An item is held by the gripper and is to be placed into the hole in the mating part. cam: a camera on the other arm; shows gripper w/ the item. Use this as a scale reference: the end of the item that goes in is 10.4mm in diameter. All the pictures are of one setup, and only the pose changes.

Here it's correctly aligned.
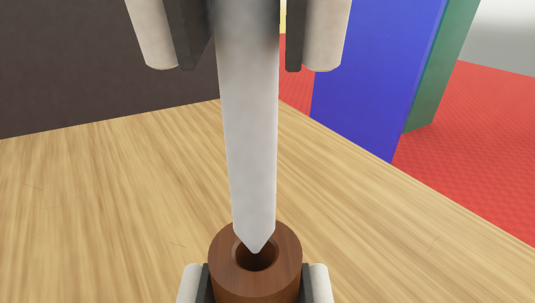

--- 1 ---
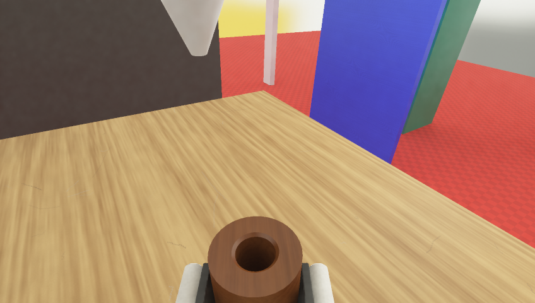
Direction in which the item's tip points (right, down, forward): [-0.03, 0.81, 0.58]

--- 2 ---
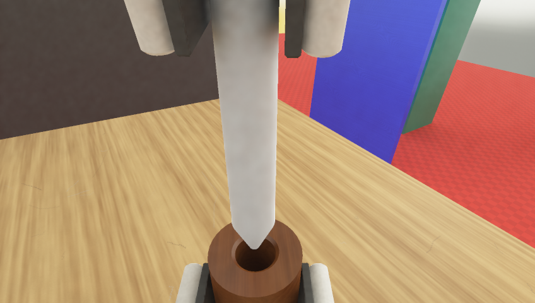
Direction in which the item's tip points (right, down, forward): [0.00, 0.84, 0.55]

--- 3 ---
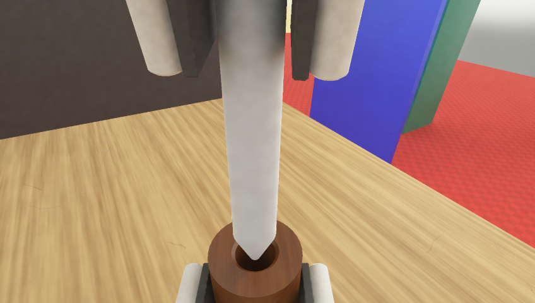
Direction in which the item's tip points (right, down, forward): [-0.01, 0.84, 0.55]

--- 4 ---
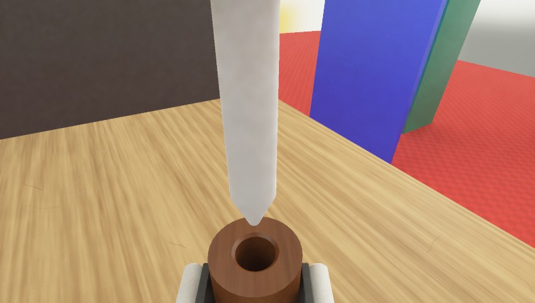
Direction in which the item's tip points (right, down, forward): [0.00, 0.84, 0.55]

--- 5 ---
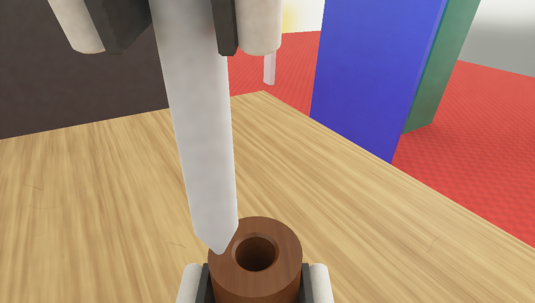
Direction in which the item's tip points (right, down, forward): [-0.01, 0.84, 0.54]

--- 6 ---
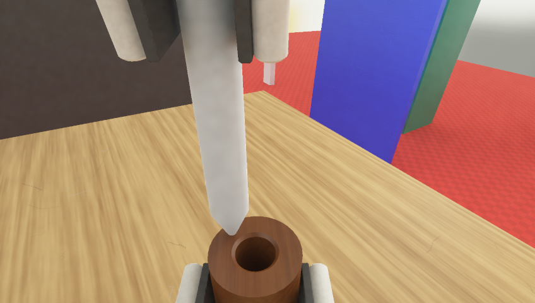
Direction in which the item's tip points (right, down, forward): [0.00, 0.84, 0.55]

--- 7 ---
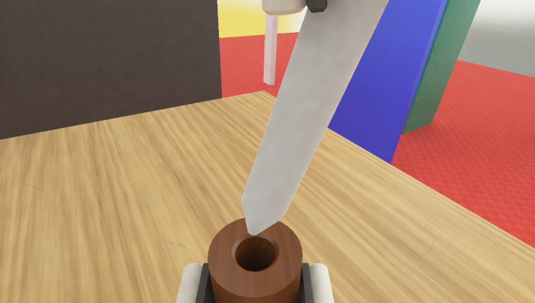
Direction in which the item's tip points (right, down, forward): [-0.29, 0.80, 0.53]
